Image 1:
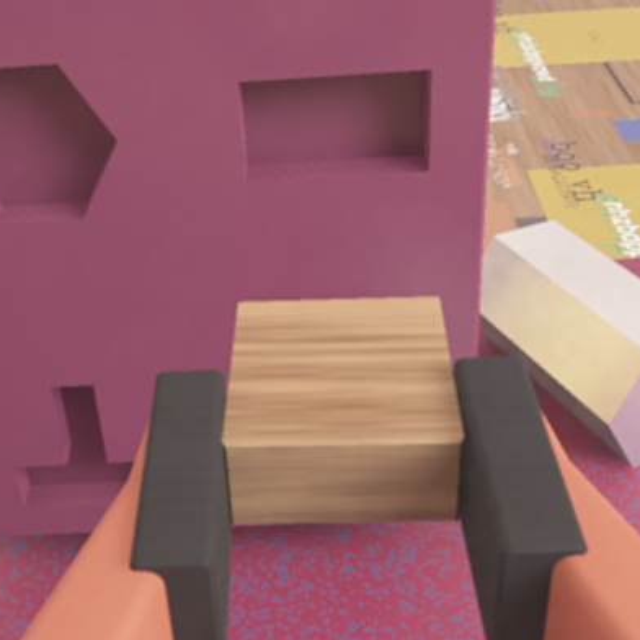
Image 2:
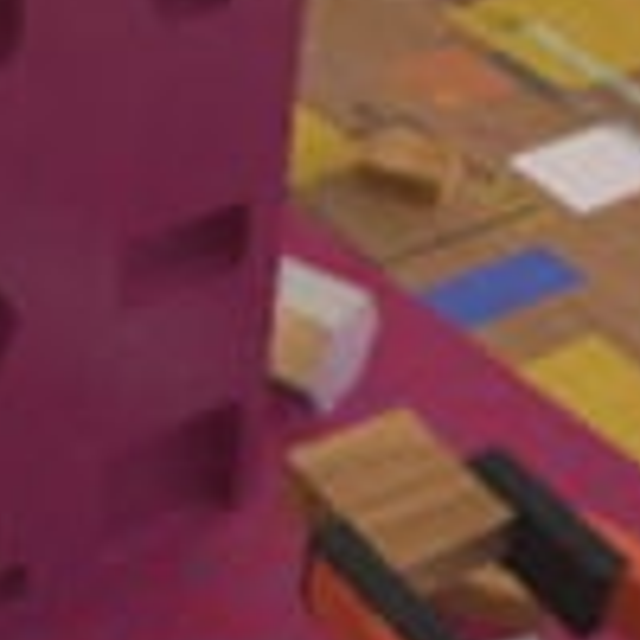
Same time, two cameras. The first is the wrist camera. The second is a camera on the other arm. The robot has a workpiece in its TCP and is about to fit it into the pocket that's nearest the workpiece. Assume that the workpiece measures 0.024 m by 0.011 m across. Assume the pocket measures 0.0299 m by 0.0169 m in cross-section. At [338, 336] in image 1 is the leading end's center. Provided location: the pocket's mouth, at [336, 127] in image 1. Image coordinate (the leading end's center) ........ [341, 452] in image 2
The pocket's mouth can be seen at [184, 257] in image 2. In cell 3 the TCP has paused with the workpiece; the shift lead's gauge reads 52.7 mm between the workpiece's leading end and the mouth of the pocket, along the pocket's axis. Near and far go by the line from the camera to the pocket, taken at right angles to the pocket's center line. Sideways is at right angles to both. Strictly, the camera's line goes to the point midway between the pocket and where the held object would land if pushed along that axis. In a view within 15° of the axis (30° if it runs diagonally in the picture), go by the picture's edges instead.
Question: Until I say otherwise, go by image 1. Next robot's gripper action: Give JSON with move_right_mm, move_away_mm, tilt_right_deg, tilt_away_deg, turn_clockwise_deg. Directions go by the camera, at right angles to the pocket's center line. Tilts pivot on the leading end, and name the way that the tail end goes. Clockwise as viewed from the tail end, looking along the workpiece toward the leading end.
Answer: {"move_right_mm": 3.0, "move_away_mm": -5.4, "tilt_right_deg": 2, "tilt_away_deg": 1, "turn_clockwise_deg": 0}
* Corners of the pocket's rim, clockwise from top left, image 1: [238, 82], [431, 69], [429, 171], [246, 182]
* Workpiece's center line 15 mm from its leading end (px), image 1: [340, 408]
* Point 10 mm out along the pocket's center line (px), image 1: [339, 153]
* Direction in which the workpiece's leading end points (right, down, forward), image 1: [0.05, -0.57, 0.82]
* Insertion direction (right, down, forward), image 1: [0.01, -0.57, 0.82]
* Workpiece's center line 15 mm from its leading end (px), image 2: [396, 510]
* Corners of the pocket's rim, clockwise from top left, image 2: [117, 245], [251, 198], [245, 268], [116, 316]
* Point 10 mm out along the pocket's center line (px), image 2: [213, 285]
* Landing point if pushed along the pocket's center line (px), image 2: [172, 284]
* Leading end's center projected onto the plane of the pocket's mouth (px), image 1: [321, 161]
